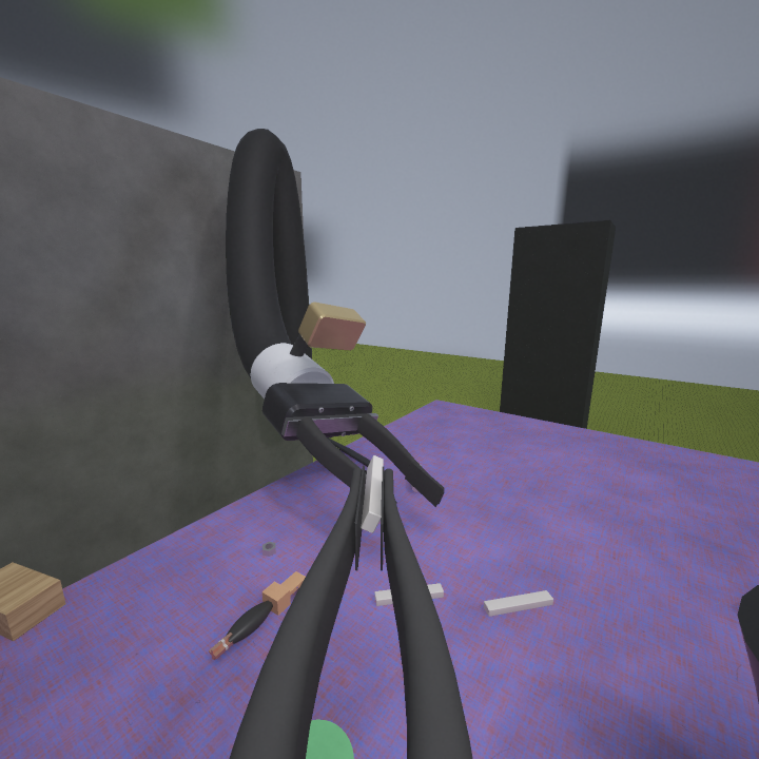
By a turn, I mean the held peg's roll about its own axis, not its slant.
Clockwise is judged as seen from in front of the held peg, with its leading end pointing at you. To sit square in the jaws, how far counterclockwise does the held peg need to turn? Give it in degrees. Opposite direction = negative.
-24
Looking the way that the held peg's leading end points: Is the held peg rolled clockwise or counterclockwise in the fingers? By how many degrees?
Clockwise, 24 deg
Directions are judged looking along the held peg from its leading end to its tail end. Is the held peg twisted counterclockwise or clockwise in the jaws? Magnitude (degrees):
Counterclockwise, 24 deg
